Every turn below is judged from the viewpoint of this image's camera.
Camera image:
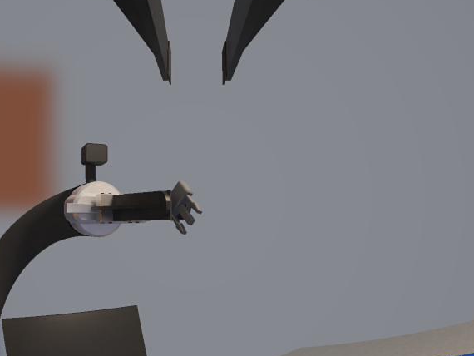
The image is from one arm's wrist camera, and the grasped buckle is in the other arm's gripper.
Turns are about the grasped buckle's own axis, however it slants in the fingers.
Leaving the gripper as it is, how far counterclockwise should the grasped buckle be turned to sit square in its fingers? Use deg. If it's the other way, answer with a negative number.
+18
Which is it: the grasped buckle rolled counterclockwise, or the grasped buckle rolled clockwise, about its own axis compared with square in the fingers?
Clockwise
